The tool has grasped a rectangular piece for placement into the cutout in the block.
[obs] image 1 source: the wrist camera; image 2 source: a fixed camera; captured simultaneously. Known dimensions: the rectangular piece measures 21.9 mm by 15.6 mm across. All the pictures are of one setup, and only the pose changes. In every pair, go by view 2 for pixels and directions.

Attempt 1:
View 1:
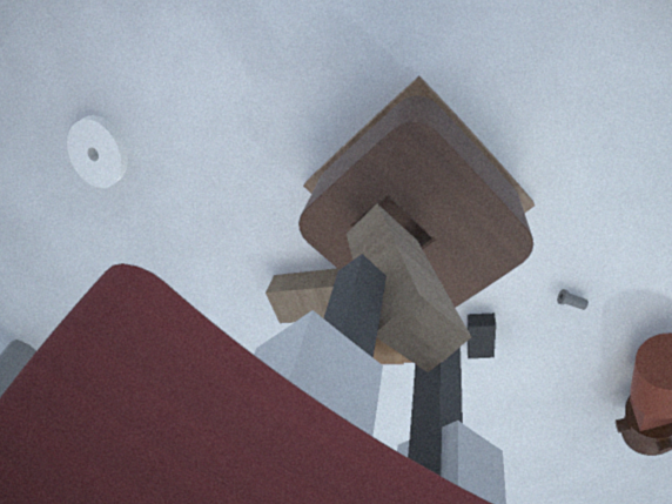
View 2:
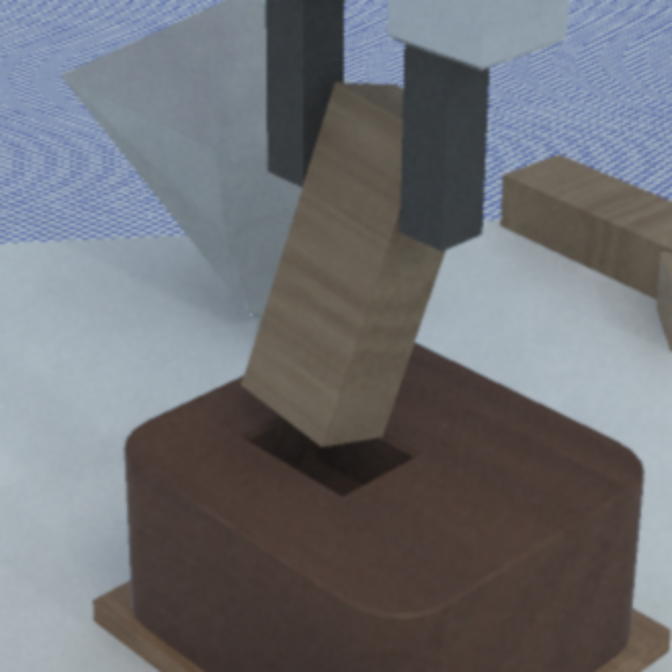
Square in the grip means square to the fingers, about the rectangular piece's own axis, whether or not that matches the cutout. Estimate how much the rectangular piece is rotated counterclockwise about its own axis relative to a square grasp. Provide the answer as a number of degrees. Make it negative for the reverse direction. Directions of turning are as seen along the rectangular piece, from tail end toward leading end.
1
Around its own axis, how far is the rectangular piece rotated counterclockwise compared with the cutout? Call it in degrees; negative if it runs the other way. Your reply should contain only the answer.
-2
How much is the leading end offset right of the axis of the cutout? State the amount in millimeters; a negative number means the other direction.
-3.4
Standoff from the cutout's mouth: 6.0 mm

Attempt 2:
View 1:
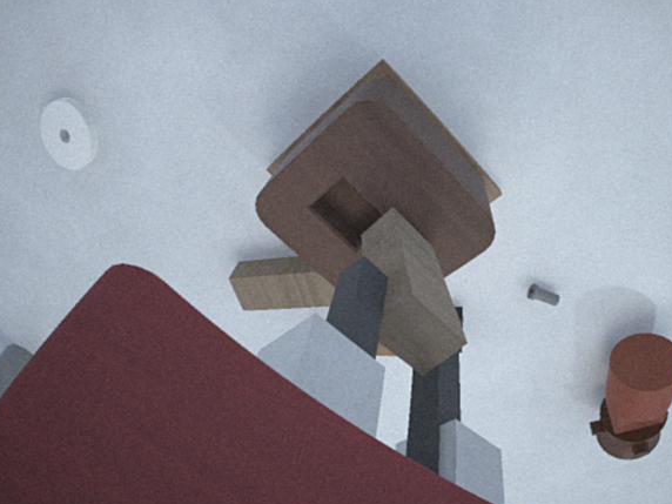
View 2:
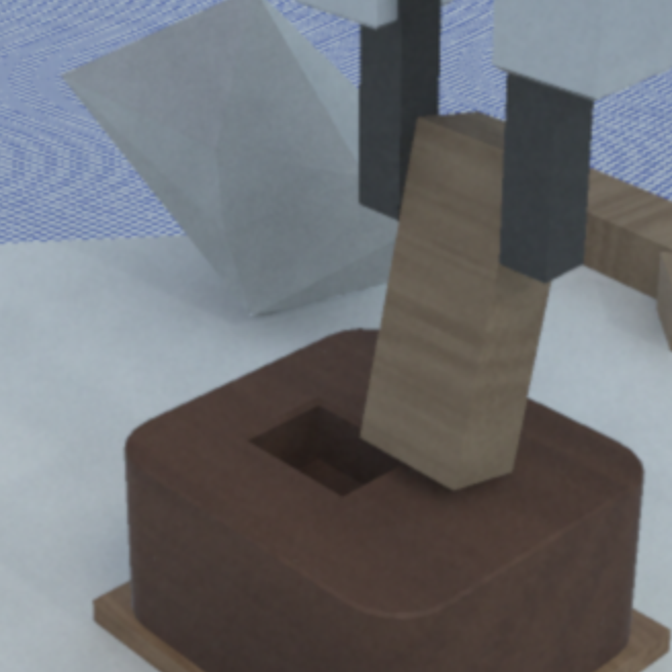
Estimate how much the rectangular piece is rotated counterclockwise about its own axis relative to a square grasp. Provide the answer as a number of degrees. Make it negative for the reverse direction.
0
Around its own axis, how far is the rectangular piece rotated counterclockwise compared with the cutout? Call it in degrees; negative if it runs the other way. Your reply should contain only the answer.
0
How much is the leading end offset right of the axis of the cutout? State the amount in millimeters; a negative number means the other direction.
18.5
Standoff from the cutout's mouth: 3.1 mm

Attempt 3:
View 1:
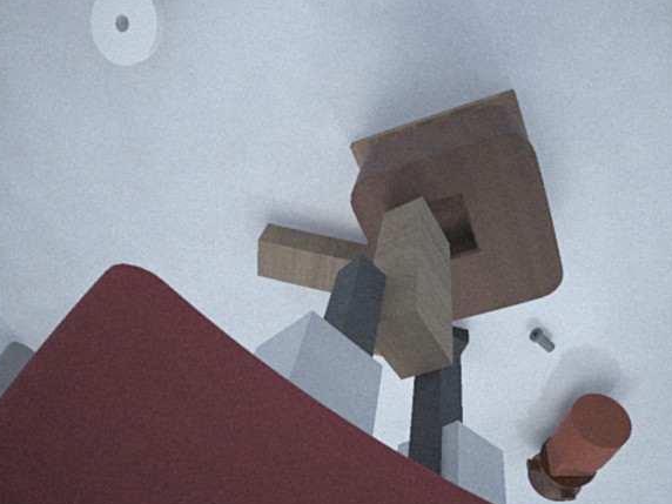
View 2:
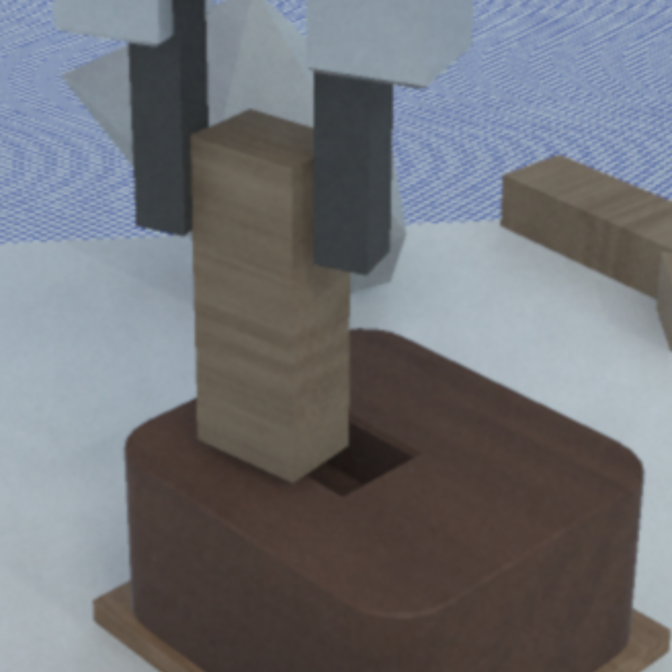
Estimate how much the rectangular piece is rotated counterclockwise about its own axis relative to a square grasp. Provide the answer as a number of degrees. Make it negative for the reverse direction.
-14
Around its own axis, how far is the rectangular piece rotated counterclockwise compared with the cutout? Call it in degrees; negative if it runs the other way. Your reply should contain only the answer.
8
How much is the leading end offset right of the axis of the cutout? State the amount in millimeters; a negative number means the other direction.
-10.3
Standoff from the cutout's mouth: 2.1 mm
